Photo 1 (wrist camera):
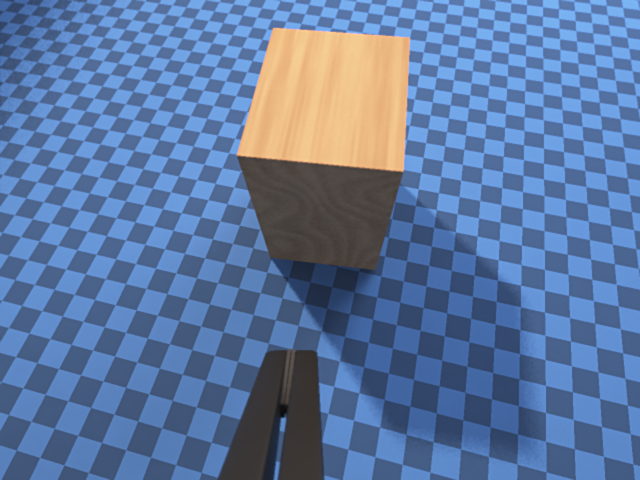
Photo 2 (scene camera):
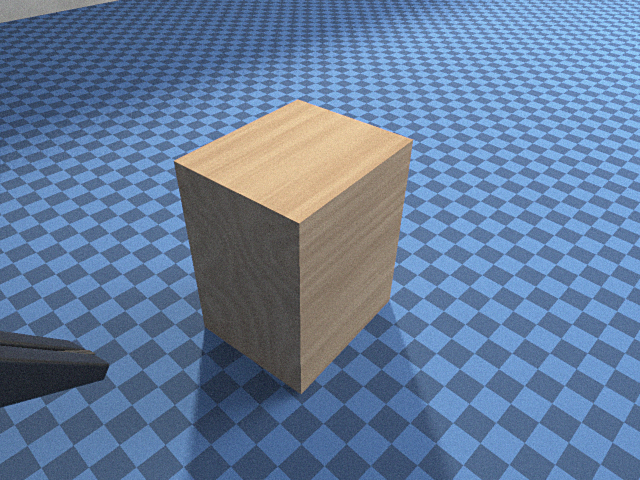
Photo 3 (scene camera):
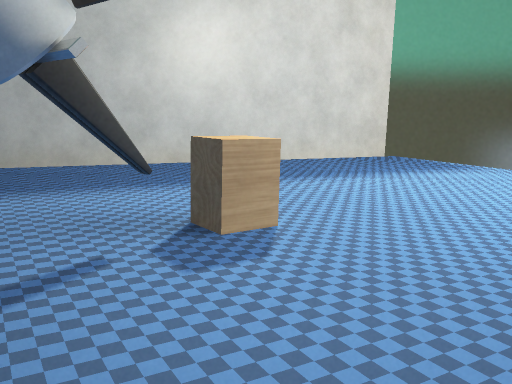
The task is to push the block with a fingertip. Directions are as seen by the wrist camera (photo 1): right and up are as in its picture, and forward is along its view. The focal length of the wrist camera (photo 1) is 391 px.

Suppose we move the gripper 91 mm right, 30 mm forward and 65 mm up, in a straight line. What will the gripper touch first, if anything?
Nothing

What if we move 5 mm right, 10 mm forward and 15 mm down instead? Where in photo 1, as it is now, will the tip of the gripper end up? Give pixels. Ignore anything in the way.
(309, 395)

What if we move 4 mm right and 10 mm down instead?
(305, 389)

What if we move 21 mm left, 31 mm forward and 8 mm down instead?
(241, 352)

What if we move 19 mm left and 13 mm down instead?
(224, 400)

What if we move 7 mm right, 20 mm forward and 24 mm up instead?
(318, 266)

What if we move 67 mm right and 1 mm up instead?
(525, 350)

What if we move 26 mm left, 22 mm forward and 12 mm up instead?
(221, 300)

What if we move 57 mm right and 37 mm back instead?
(575, 412)
